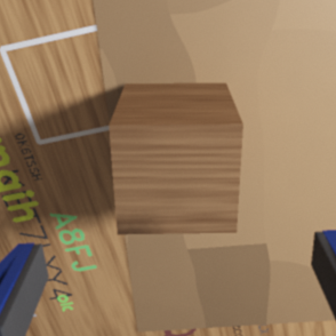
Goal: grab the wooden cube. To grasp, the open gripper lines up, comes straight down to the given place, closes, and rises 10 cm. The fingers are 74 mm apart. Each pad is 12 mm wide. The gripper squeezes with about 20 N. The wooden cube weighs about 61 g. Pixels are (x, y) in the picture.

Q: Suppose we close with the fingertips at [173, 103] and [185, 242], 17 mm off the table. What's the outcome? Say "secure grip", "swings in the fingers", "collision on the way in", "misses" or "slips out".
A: collision on the way in
